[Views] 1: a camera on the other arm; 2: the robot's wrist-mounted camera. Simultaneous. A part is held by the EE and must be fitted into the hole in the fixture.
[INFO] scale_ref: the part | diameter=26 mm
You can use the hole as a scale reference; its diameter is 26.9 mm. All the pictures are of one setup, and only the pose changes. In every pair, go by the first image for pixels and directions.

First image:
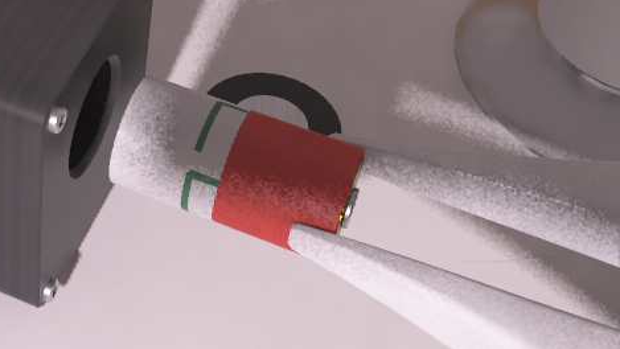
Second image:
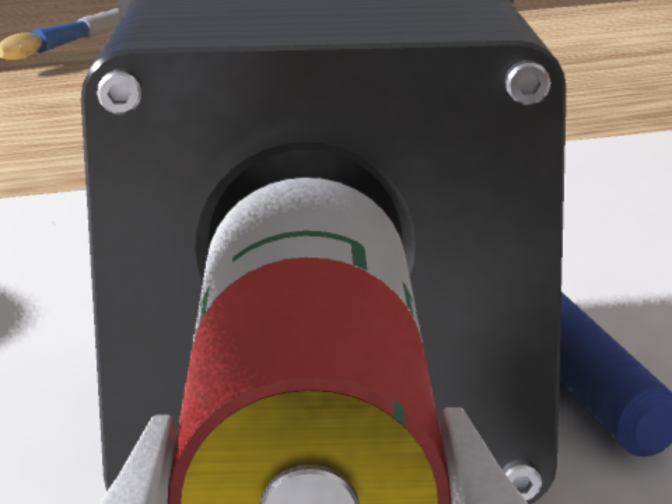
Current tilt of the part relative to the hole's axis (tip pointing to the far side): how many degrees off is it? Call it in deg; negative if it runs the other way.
0

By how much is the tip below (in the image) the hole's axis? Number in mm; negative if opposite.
0

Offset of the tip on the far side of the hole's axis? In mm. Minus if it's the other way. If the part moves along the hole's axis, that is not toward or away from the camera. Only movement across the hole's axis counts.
0
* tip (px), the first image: (130,128)
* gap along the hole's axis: 9 mm

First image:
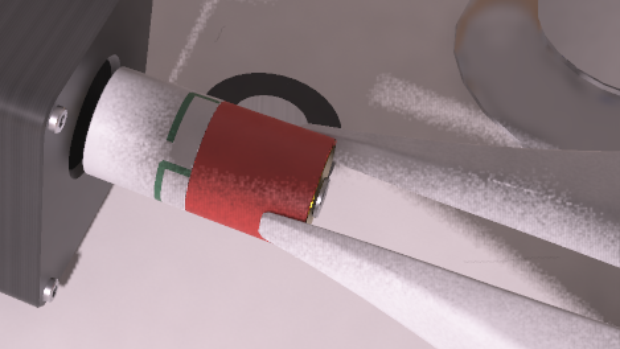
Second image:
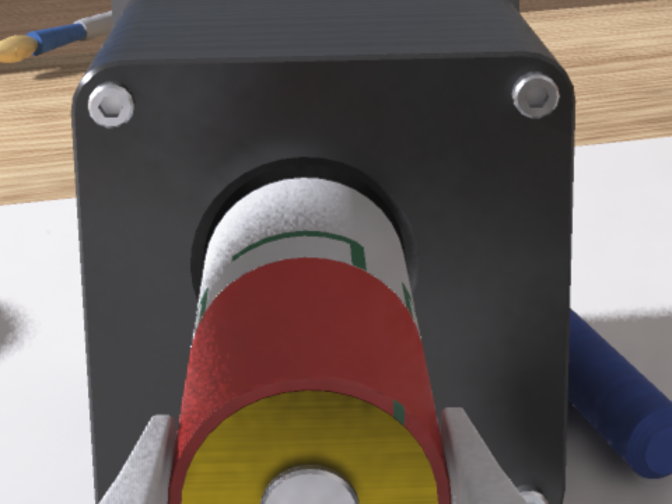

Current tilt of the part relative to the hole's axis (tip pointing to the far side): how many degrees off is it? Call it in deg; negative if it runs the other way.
0

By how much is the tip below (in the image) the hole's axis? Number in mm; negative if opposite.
0

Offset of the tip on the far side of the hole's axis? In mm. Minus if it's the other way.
0
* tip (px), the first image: (104,119)
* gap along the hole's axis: 2 mm

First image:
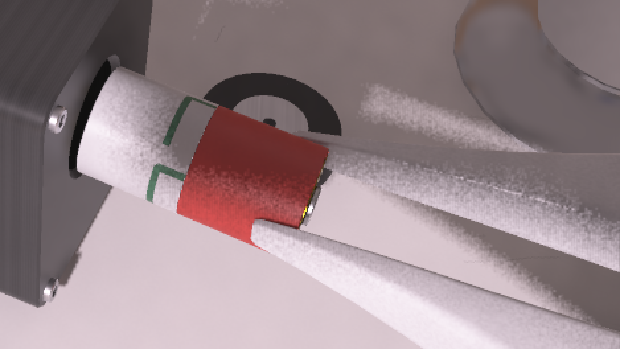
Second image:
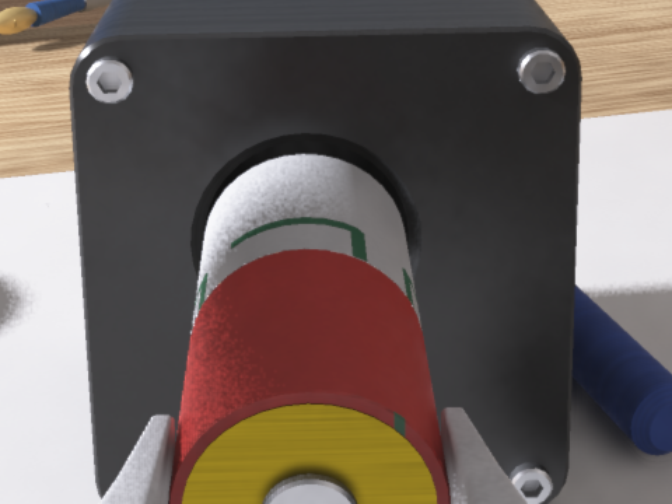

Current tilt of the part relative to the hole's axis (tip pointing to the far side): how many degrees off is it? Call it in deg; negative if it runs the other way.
-3

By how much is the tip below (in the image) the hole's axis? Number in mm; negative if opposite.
0

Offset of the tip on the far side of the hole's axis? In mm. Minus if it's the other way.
0
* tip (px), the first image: (98,118)
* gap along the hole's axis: 1 mm

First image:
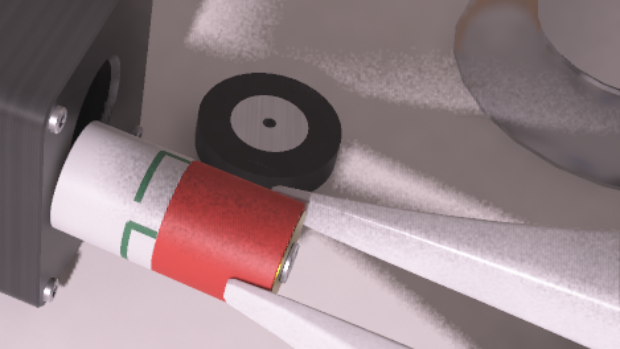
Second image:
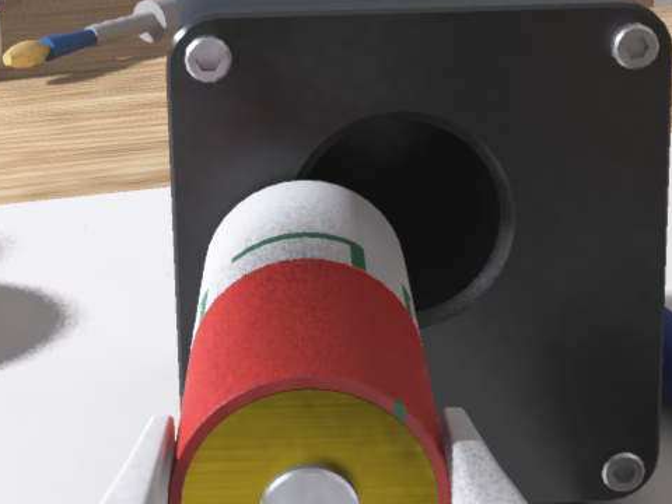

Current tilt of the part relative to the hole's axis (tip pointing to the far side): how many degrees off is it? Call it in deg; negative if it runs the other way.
0

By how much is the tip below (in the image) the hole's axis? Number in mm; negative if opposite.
+14

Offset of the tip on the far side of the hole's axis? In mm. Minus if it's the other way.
-3
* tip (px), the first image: (74,173)
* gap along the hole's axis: 1 mm

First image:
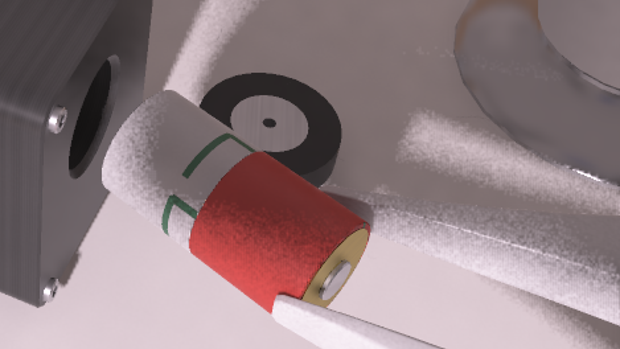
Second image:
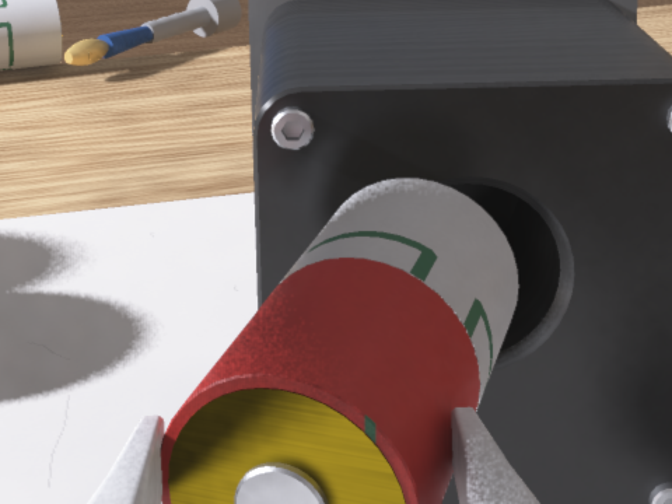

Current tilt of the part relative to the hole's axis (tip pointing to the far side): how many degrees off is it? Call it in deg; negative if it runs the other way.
+13

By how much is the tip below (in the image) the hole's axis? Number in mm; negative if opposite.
+1

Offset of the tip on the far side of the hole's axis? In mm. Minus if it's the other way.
-11
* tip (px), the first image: (140,139)
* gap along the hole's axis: 14 mm

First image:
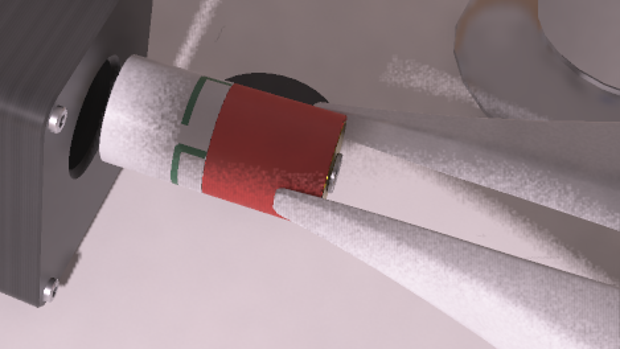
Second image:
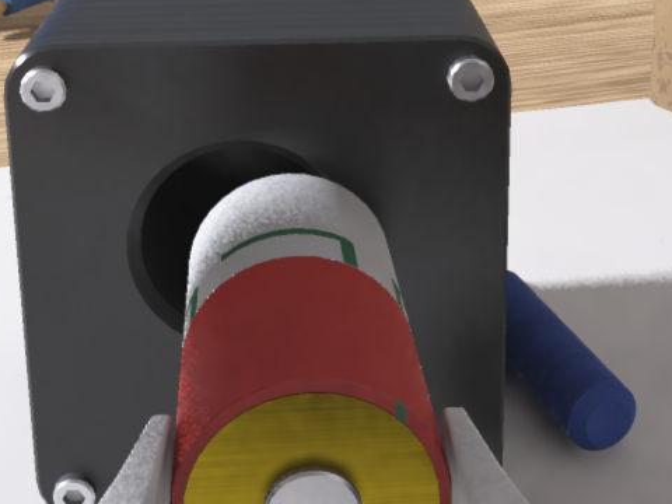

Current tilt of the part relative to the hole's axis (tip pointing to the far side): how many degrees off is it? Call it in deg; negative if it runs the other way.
-1

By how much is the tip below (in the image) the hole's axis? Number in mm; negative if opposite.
-4

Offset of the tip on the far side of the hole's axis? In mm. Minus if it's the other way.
+5
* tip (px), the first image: (118,107)
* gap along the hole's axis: 3 mm
